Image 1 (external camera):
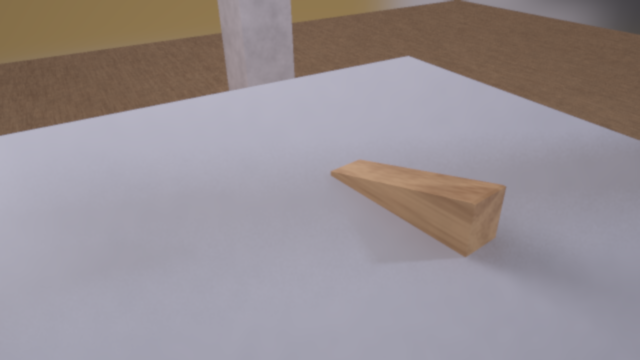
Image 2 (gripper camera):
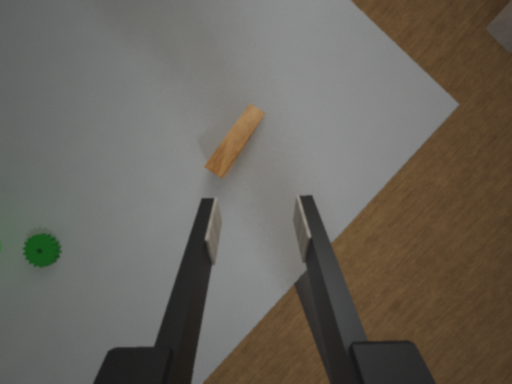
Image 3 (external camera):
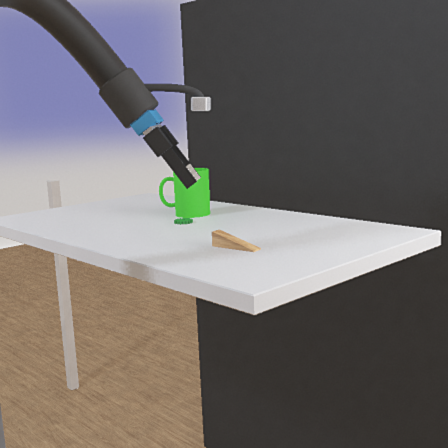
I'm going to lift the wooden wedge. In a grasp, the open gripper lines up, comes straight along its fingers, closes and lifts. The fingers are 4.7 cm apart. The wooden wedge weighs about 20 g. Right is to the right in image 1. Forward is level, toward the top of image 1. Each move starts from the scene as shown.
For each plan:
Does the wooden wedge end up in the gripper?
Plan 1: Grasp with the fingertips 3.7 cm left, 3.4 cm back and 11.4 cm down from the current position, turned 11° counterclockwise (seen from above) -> No
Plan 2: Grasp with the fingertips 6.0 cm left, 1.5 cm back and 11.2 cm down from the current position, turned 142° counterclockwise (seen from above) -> Yes
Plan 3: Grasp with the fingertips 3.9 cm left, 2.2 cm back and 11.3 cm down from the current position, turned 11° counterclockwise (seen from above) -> No
